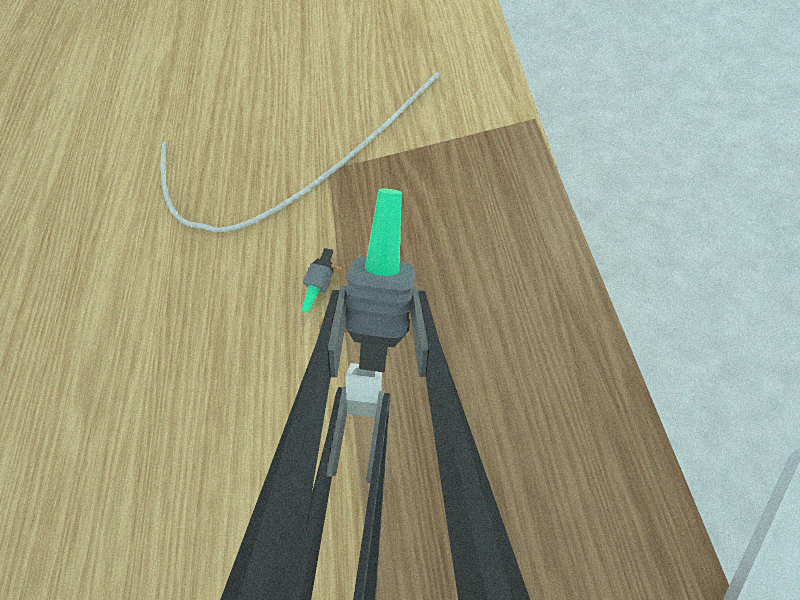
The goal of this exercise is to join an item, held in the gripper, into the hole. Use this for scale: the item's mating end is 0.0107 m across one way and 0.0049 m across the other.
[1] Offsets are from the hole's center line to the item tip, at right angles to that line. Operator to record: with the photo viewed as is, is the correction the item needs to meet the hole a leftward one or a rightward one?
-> Leftward

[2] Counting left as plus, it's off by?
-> -3.6 mm

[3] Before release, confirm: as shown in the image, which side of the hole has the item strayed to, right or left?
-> Right

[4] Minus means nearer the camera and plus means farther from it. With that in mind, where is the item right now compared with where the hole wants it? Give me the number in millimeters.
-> -11.1 mm

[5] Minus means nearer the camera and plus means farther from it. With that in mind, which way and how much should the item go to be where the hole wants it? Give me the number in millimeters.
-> +11.1 mm

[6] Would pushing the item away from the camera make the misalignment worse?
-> No

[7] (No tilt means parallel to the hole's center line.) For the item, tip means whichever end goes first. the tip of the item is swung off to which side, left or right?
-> left

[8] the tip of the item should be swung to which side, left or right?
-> right

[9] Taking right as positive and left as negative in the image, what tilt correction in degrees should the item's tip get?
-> 4°
